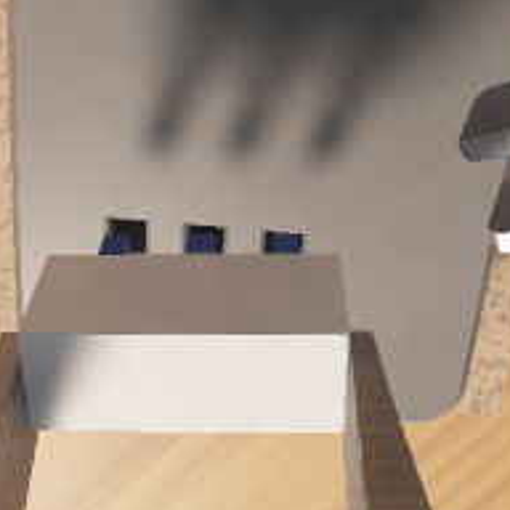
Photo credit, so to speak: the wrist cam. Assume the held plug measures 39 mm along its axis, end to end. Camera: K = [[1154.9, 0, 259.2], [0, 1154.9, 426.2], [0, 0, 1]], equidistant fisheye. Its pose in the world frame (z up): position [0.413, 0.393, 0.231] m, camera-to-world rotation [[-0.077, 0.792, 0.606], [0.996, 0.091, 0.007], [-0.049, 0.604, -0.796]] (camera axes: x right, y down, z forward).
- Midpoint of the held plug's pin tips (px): [200, 245]
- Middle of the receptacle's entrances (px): [204, 244]
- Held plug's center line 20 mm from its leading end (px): [192, 307]
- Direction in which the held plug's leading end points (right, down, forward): [0.01, -0.53, 0.85]
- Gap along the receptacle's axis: 10.7 mm
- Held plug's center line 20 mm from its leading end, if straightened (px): [186, 319]

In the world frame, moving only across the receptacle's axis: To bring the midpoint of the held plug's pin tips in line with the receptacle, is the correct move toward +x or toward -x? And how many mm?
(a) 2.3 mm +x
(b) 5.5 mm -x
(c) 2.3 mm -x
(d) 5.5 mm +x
d

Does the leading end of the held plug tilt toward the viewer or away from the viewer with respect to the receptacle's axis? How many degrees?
5.4° away

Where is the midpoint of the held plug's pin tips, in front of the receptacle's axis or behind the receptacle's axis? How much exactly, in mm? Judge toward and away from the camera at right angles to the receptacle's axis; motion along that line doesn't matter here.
5.4 mm in front

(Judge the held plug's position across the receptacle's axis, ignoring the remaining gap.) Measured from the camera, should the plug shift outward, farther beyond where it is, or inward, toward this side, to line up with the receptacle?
Outward

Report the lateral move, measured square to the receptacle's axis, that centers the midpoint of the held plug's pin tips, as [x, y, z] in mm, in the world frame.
[5.5, -0.1, 0.0]

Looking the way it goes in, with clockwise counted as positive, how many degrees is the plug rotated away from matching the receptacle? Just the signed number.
-4.5

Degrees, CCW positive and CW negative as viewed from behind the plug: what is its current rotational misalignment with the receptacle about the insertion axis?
4.5°

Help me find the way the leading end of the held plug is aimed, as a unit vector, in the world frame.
[0.09, -0.04, -1.00]
